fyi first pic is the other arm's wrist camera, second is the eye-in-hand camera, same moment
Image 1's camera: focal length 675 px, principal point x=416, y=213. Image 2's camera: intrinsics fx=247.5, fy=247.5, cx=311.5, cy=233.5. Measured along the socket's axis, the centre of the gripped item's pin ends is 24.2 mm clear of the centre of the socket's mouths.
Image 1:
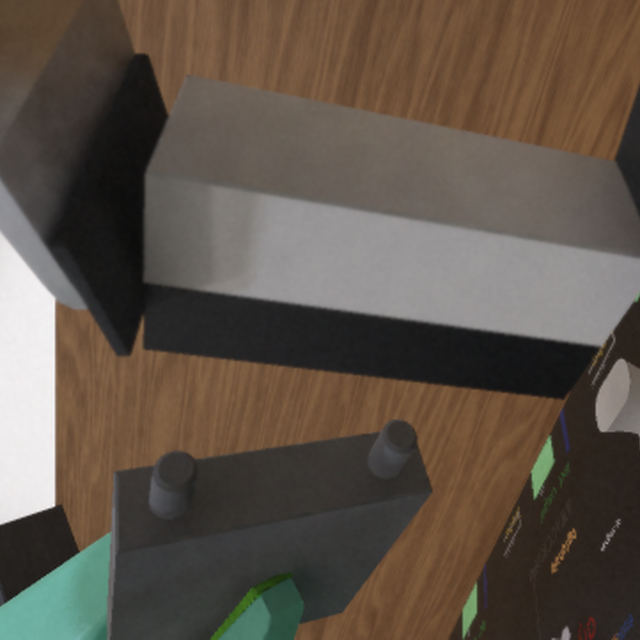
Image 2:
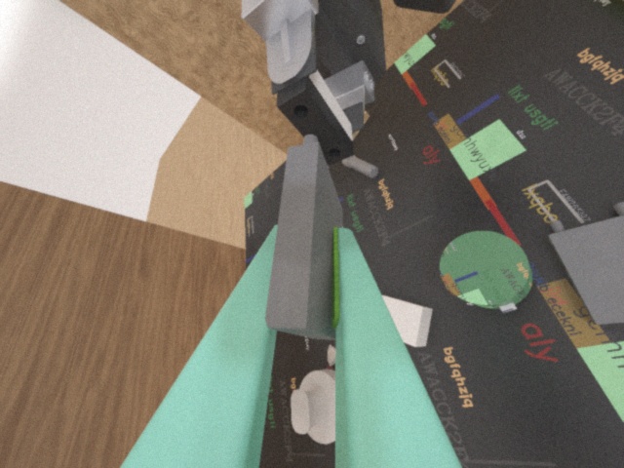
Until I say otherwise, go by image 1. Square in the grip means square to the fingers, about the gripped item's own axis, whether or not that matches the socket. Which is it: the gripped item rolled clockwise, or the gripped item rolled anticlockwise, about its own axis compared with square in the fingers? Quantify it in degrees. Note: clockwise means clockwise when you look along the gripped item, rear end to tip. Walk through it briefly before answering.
Across its tip, its midline runs from x=153, y=472 to x=417, y=431
Square in the fingers, that would run from x=164, y=516 to x=400, y=398
So it's rolled about 18° anticlockwise
Answer: 18° anticlockwise
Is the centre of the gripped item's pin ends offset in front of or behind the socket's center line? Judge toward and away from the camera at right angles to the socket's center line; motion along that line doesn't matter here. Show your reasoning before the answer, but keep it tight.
Image 1: tip at x=296, y=450, socket at x=367, y=322
Image 2: tip at x=321, y=166, socket at x=319, y=134
Let g be the gap along the axis, d the offset away from image 1's camera, and s the offset to the right in image 1
s ≈ -3.6 mm
In image 1 it looks 19.2 mm out along the axis: 0.66 g - 0.75 d - 0.03 s = 19.2
In image 2 it looks 12.8 mm out along the axis: 0.69 g + 0.49 d + 0.53 s = 12.8
Solving: g = 24.2 mm, d = -4.1 mm
Answer: in front
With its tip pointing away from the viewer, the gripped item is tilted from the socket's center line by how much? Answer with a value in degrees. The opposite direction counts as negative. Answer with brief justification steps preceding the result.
Tip at x=296, y=450
50 mm back along its center line: x=243, y=579
If it were straight, that would be at x=255, y=592
The difference has a component of 8.2 px away from the viewer
At about 5.98 px/mm, that's 8.2 / 5.98 = 1.4 mm
Its rear end leans asin(1.4 / 50) = 2° that way, so its tip points toward the viewer
Answer: -2
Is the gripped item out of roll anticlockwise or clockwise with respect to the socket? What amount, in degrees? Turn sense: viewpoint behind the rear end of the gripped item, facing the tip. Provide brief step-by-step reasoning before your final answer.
Across its tip, its midline runs from x=153, y=472 to x=417, y=431
Matched to the socket, that would run from x=157, y=433 to x=423, y=465
So it's rolled about 16° clockwise
Answer: 16° clockwise
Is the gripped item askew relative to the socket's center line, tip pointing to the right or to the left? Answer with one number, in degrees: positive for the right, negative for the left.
3
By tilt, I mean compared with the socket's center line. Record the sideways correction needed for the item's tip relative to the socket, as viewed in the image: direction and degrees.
Left, 3°
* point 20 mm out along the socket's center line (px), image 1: x=335, y=415
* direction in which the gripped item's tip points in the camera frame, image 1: [0.31, -0.70, -0.64]
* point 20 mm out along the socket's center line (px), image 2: x=319, y=166
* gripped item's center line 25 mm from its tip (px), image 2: x=318, y=216
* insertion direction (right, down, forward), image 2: [0.00, -0.91, 0.41]
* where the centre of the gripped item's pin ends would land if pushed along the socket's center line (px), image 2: x=320, y=125
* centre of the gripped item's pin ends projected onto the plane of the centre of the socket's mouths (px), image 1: x=329, y=340
